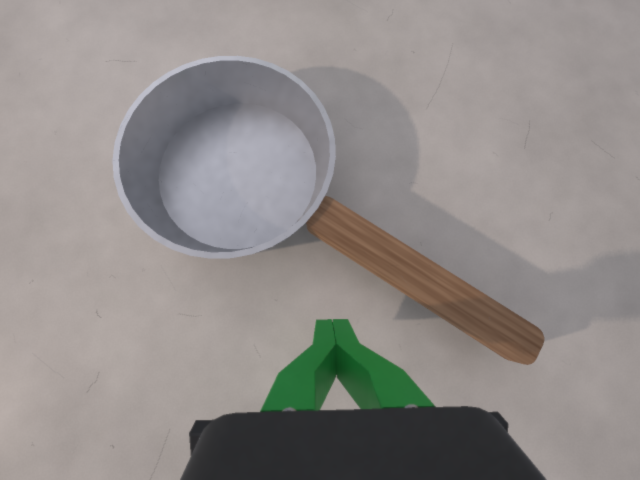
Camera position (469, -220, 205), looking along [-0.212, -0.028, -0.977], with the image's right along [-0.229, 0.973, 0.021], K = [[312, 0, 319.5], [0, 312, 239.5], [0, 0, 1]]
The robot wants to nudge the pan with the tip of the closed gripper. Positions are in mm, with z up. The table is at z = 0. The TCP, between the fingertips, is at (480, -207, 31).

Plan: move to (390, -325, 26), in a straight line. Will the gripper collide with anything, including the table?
Yes.

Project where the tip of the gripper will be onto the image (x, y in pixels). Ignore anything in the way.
(180, 142)

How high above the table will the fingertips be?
26 mm
